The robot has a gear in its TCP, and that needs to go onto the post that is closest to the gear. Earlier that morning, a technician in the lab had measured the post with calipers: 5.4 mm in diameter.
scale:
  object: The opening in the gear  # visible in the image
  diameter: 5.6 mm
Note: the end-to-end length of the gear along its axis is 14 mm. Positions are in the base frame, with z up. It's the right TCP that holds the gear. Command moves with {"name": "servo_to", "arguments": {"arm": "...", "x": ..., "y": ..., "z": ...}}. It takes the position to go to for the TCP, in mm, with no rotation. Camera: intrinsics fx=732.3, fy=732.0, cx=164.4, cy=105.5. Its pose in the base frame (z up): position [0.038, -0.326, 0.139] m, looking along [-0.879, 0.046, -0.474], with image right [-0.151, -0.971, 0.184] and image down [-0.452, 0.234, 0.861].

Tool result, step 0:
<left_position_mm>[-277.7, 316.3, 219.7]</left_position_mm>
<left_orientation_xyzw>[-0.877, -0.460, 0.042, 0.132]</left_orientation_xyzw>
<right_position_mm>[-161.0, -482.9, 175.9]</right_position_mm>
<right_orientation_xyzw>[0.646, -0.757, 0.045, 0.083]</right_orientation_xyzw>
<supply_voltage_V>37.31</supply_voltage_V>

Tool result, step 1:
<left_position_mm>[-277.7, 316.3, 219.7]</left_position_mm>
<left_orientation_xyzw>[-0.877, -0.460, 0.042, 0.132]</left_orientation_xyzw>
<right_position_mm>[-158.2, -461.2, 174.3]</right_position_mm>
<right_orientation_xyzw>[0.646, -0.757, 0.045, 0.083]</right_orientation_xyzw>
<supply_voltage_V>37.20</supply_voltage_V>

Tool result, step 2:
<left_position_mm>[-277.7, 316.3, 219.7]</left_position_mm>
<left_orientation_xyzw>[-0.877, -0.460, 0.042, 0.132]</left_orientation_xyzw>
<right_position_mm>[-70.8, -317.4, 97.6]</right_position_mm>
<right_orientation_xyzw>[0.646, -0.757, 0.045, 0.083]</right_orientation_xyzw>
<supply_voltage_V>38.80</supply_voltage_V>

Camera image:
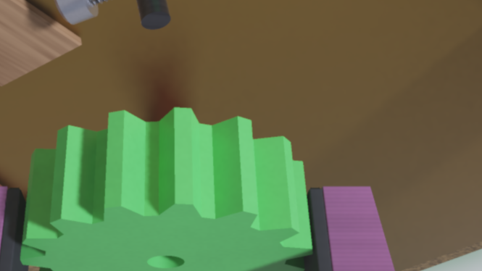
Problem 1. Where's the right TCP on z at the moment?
97.6 mm
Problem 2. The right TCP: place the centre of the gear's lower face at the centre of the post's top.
{"name": "servo_to", "arguments": {"arm": "right", "x": -70.2, "y": -321.3, "z": 67.9}}
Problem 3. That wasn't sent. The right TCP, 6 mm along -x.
{"name": "servo_to", "arguments": {"arm": "right", "x": -76.8, "y": -317.4, "z": 97.6}}
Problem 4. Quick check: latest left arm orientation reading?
[-0.877, -0.460, 0.042, 0.132]
